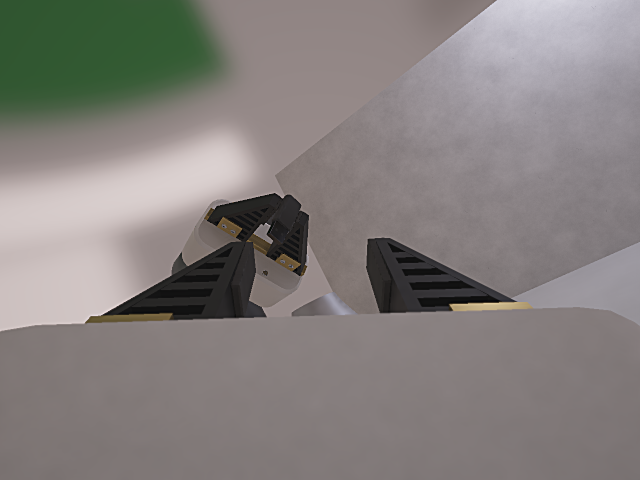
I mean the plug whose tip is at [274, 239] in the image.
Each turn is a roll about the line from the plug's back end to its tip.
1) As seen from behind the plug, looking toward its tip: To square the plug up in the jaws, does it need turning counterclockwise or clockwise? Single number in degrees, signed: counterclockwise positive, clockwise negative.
-15
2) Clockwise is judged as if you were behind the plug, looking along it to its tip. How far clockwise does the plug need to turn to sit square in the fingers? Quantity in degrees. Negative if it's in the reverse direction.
+15
